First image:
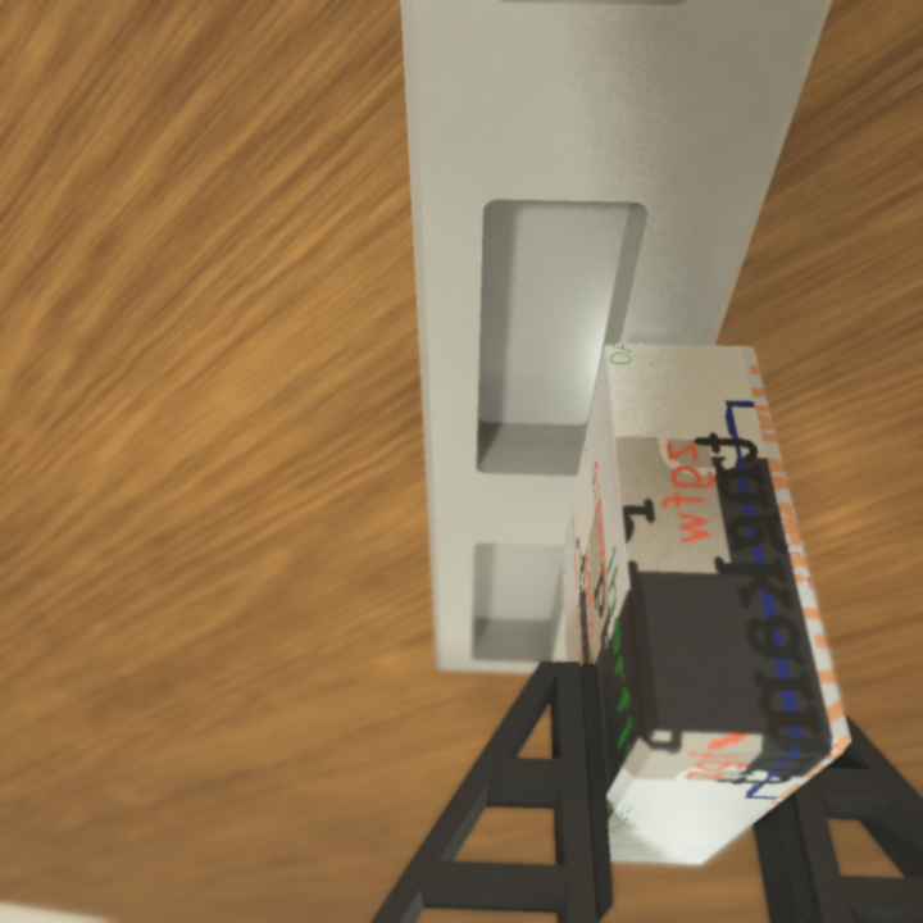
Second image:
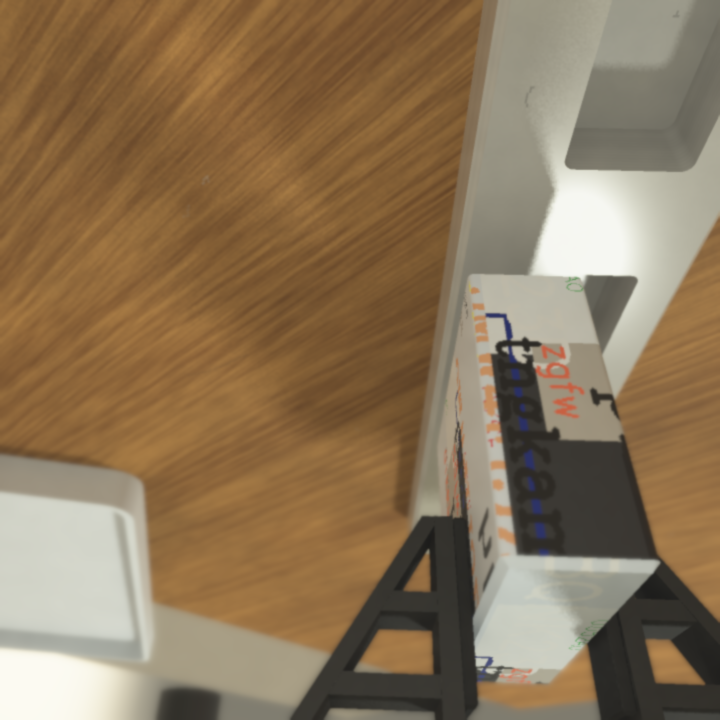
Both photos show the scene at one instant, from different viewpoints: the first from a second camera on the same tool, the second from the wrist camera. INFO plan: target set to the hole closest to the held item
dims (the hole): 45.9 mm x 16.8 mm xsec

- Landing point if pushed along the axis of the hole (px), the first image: x=633, y=412
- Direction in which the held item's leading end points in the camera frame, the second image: [0.03, -0.77, 0.64]

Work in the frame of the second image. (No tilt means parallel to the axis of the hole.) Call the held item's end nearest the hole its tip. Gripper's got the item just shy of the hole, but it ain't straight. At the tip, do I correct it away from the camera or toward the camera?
Toward
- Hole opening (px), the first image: x=547, y=362
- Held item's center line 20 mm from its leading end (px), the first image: x=658, y=611
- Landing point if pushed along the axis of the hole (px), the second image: x=491, y=332
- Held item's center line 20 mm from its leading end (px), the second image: x=511, y=481
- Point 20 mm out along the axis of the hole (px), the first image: x=553, y=494

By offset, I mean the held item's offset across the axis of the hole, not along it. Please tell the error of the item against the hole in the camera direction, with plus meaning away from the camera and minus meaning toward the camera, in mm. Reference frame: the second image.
-12.0 mm

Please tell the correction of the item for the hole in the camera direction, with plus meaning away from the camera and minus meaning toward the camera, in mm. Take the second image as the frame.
+12.0 mm
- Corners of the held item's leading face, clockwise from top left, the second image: x=473, y=274, x=573, y=276, x=514, y=444, x=441, y=442
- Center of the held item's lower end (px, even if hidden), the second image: x=496, y=372
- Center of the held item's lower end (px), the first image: x=640, y=465

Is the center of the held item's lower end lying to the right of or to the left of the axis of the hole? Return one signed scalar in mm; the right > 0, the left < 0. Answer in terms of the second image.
-9.0
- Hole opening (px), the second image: x=550, y=365
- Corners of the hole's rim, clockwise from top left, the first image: x=483, y=199, x=650, y=202, x=591, y=476, x=476, y=473

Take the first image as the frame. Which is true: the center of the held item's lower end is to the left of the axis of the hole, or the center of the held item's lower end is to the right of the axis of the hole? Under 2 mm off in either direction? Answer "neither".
Right
